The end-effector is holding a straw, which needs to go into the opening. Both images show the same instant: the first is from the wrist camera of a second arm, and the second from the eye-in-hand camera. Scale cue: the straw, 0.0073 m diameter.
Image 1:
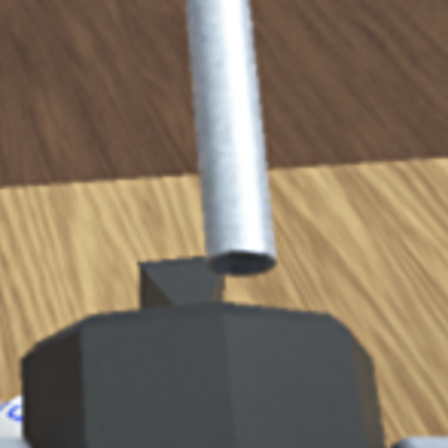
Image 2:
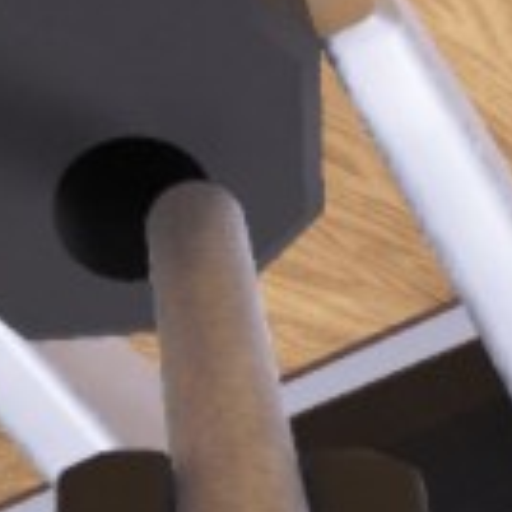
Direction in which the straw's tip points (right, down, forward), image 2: [0.00, -0.29, 0.96]
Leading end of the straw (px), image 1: [241, 263]
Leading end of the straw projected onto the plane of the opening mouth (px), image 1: [248, 328]
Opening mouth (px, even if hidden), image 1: [202, 329]
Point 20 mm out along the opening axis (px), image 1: [184, 139]
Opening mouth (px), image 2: [133, 209]
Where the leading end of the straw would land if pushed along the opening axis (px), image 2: [190, 189]
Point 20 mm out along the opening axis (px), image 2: [145, 339]
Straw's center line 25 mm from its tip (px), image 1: [221, 51]
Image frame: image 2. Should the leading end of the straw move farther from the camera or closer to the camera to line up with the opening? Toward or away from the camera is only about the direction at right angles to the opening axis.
Farther
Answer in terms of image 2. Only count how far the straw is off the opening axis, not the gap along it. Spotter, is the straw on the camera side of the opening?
Yes
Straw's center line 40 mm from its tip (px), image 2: [234, 469]
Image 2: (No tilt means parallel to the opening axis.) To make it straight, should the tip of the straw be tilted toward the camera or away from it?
The tip should be tilted 7° toward the camera.
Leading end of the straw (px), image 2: [195, 227]
